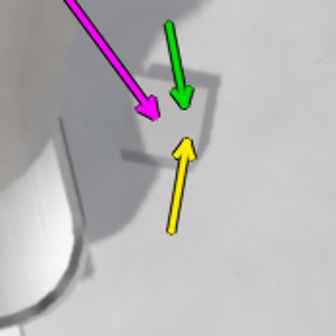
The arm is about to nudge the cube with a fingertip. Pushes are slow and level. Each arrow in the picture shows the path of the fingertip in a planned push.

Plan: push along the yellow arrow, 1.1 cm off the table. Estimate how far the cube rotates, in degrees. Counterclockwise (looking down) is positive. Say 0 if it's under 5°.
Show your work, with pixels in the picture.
The push goes from (171, 231) to (186, 141).
In the picture, it goes mostly up.
The center of mass is at (163, 125).
The push's line passes right of the center of mass.
Pushing up, right of the center of mass, turns it counterclockwise.
Answer: 25
